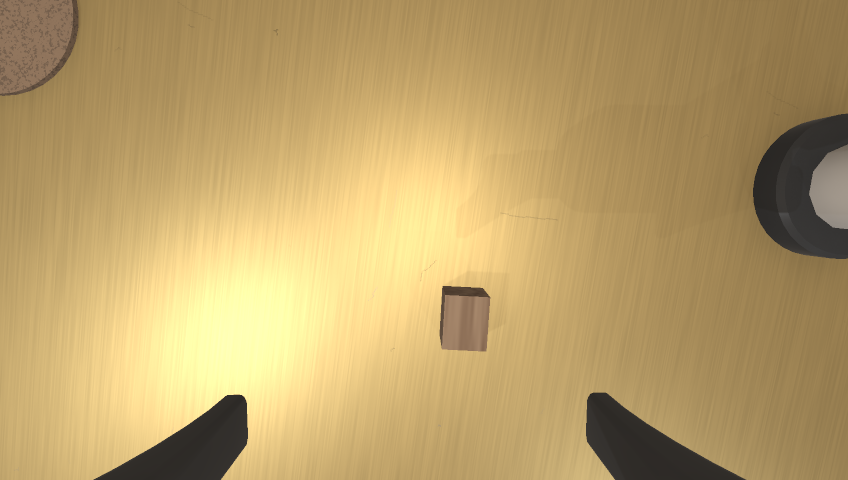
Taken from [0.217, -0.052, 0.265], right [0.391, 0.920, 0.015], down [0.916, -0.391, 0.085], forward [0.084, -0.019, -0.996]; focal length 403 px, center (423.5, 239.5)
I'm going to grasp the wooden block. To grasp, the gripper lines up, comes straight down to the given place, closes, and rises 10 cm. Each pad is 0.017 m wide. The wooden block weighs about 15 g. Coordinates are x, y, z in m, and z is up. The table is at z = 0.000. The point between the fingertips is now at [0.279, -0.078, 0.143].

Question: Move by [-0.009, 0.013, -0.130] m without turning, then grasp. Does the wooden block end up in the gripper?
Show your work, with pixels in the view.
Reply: Open fingertips: [346, 289] and [514, 289]
Their height above the table: 0.012 m
Way in: clear.
The fingers overlap it by 0.016 m from their tips.
They meet a corner or a slope.
That's too steep for friction to hold.
Answer: No.

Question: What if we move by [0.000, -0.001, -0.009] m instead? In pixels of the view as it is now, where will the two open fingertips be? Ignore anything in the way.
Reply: [254, 407] and [571, 405]

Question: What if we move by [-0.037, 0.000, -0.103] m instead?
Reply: [296, 264] and [487, 264]

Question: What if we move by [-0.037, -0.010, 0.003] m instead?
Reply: [160, 330] and [516, 329]

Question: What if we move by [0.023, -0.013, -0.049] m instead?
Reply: [289, 417] and [532, 415]

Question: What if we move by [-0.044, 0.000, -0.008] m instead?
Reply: [199, 287] and [528, 286]

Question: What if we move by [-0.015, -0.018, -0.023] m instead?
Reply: [211, 370] and [500, 369]

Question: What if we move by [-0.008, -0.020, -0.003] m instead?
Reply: [183, 416] and [515, 413]

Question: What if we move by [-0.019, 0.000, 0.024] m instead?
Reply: [174, 402] and [598, 399]
